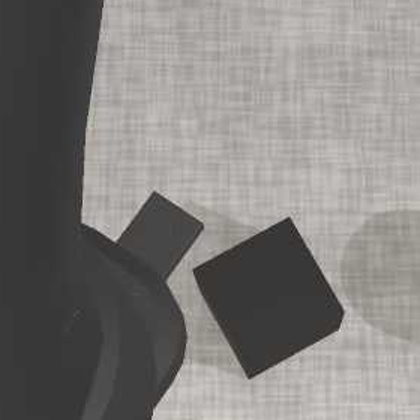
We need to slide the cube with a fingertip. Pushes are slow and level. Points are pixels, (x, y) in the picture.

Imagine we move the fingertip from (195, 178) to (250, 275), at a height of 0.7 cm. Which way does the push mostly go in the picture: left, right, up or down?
down

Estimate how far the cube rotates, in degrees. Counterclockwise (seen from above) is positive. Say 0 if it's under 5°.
0
